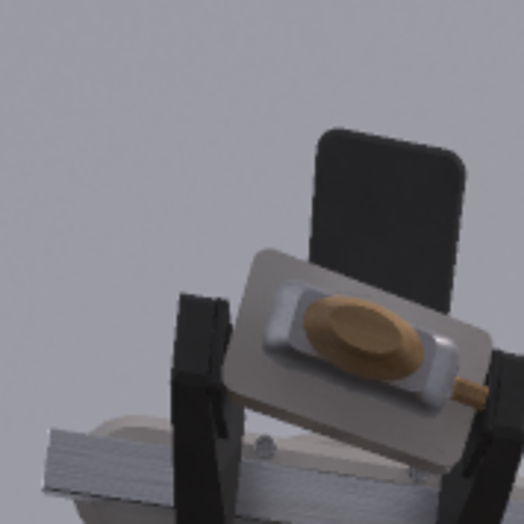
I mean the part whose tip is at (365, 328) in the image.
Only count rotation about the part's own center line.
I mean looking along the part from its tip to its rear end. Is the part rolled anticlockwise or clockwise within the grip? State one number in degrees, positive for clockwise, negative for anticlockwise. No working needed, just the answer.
+10
